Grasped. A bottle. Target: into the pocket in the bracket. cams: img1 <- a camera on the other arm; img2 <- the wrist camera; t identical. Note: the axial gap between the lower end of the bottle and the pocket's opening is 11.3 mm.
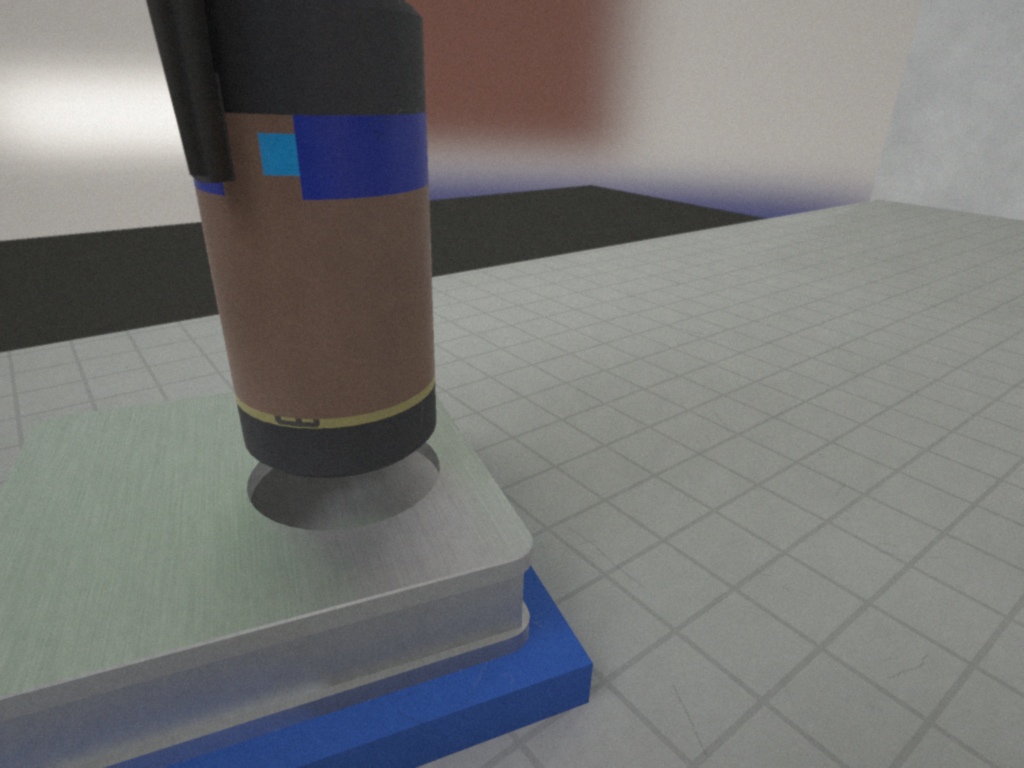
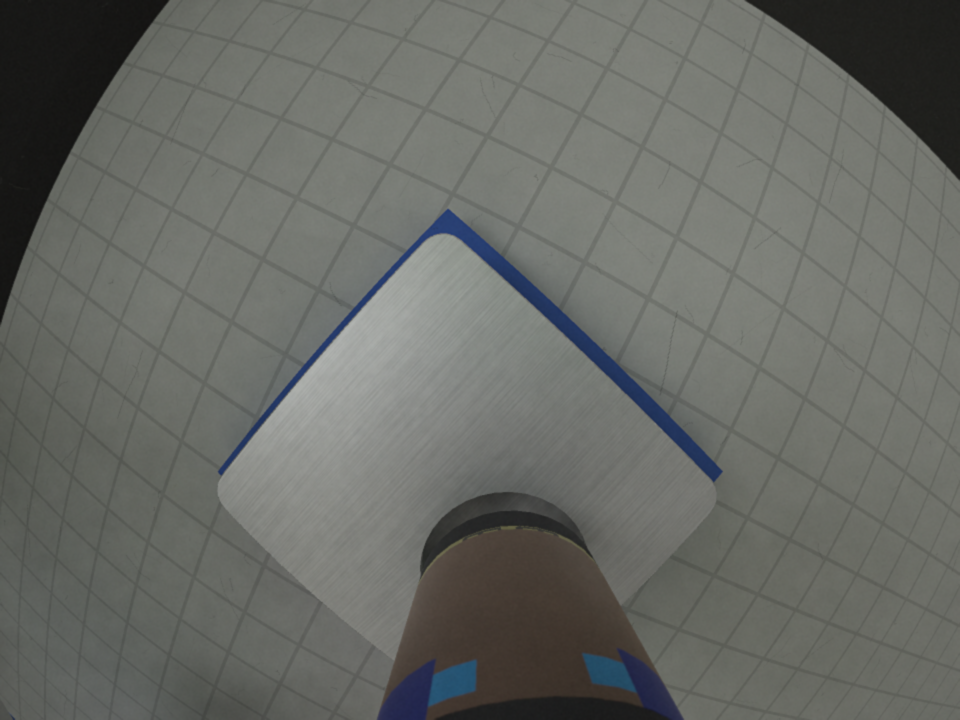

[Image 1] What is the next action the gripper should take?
It's lined up and straight, so slide it straight in.

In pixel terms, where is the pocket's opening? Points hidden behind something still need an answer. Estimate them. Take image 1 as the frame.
(346, 470)

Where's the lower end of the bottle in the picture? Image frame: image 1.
(344, 430)

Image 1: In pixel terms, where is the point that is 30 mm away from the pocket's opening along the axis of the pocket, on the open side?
(334, 360)

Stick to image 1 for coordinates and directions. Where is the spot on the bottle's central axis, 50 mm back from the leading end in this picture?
(321, 220)

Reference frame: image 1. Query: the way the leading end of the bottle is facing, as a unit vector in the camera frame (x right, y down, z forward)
[-0.03, 0.90, 0.44]

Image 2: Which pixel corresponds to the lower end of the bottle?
(509, 591)

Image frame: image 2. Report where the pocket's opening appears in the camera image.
(505, 572)

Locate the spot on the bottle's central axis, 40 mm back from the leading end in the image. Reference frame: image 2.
(519, 686)

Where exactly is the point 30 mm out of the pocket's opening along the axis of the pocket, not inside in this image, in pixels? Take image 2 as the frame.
(510, 627)

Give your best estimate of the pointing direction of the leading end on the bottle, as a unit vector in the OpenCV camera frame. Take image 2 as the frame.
[0.01, 0.01, 1.00]

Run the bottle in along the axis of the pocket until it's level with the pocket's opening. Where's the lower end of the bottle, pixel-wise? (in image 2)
(507, 572)

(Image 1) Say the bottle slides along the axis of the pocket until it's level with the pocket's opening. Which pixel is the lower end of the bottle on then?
(348, 469)
